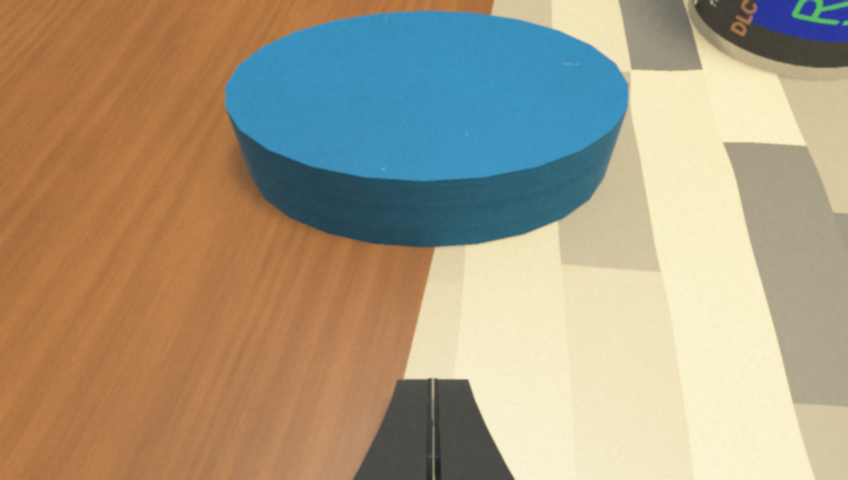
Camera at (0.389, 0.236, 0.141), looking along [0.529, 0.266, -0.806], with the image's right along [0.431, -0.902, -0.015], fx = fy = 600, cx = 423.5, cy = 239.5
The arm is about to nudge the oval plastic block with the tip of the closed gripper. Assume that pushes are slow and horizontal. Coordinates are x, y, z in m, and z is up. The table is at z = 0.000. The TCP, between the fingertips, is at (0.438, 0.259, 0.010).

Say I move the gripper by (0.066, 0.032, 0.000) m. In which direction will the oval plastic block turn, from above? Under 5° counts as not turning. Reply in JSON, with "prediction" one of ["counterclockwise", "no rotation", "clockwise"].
{"prediction": "no rotation"}

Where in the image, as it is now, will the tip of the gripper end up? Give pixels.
(428, 158)

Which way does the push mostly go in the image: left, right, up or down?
up

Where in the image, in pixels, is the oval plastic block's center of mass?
(426, 122)

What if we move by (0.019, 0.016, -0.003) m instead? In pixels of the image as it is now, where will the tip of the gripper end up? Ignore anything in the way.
(406, 304)
